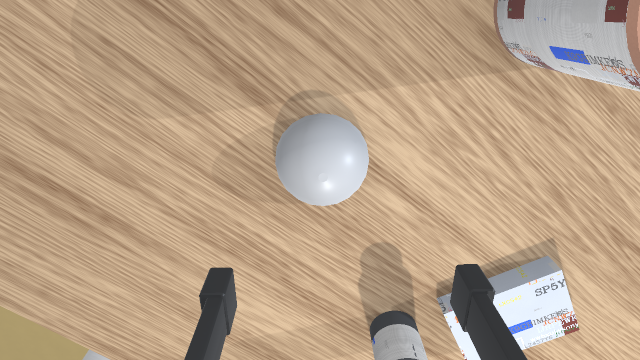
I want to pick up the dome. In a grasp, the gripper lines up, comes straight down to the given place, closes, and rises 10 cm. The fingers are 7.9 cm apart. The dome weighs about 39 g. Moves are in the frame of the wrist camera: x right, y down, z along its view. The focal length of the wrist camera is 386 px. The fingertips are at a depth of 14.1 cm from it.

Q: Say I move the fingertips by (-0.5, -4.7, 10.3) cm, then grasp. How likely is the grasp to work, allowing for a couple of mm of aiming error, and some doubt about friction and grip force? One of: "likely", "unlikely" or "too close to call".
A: too close to call

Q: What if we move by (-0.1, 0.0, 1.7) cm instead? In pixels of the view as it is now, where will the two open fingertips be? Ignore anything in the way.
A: (241, 275) and (435, 273)

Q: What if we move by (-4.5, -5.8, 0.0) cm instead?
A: (110, 127) and (327, 125)

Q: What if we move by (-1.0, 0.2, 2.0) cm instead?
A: (222, 279) and (412, 277)

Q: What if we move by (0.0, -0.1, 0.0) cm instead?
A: (234, 284) and (451, 281)
